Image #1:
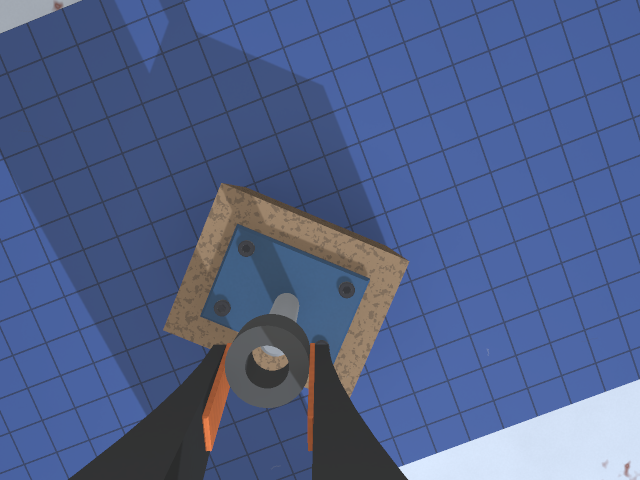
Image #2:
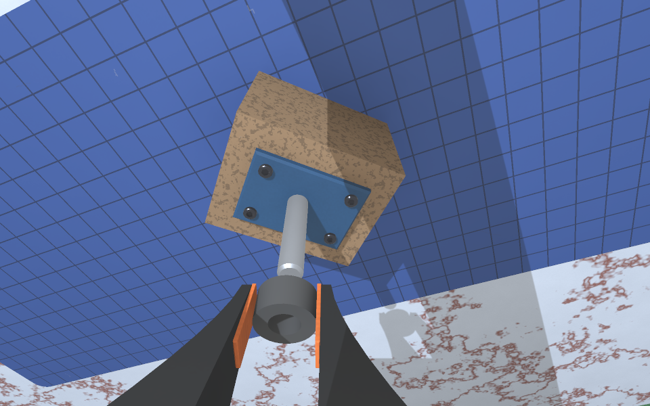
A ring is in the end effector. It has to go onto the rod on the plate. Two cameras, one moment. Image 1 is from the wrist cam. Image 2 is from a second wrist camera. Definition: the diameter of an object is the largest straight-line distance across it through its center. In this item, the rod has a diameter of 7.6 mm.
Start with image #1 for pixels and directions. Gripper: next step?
It's lined up and straight, so push it straight on.
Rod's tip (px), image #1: (275, 341)
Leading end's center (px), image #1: (272, 351)
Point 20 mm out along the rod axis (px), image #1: (264, 375)
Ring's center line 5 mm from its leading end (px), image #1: (269, 359)
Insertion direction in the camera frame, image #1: [0.00, -0.09, 1.00]
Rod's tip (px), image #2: (290, 275)
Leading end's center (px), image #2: (287, 295)
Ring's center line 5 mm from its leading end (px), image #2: (286, 310)
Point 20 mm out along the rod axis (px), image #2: (283, 337)
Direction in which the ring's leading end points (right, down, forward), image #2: [0.00, -0.58, 0.82]
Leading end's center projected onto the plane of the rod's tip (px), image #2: (289, 275)
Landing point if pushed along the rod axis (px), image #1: (275, 340)
